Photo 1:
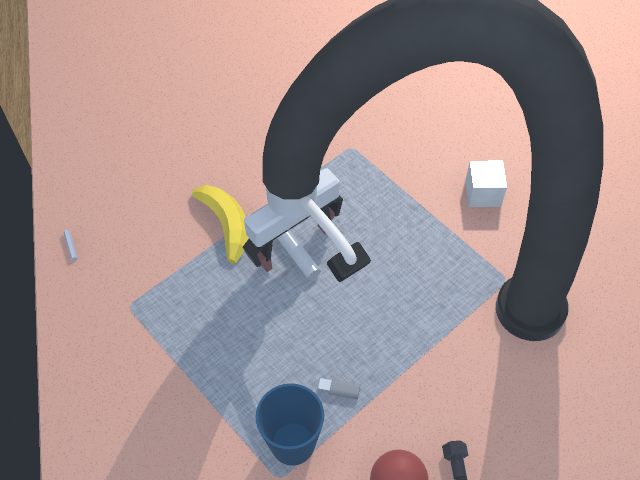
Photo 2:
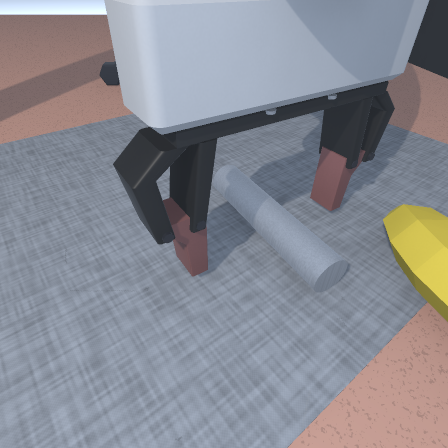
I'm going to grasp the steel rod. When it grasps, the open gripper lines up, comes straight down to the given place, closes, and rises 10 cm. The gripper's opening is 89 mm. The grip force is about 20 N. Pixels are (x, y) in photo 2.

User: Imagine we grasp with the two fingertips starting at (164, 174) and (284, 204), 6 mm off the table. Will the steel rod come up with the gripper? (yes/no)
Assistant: no
